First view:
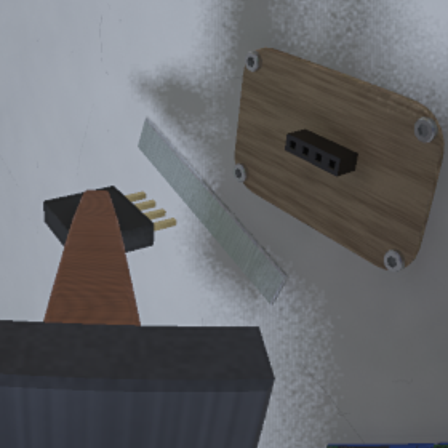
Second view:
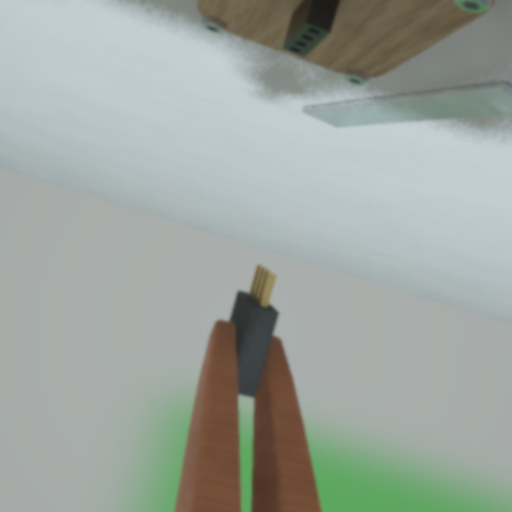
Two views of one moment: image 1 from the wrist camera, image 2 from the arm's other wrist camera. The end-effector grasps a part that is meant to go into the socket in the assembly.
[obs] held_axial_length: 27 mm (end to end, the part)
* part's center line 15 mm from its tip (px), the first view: (105, 220)
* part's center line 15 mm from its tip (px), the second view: (248, 333)

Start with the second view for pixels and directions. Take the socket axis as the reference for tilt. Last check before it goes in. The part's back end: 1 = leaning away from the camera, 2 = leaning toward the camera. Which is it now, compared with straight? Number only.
1

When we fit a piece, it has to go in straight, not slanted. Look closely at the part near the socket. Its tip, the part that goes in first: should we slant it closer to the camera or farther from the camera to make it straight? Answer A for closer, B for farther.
B
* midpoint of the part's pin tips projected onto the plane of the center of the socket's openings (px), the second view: (328, 60)
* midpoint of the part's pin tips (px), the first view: (159, 207)
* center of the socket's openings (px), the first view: (311, 154)
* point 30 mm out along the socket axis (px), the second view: (264, 179)
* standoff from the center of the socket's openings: 48 mm
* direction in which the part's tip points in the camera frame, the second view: [0.27, -0.95, -0.15]
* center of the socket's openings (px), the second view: (304, 41)
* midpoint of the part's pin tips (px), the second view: (266, 269)
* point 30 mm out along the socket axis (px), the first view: (232, 176)
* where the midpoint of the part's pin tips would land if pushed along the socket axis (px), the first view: (291, 169)

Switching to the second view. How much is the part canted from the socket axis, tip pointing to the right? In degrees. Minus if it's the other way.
-1

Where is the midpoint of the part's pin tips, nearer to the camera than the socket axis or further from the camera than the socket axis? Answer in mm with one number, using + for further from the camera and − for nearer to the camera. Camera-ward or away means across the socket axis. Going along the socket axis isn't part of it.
8
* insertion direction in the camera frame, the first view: [0.84, -0.19, 0.51]
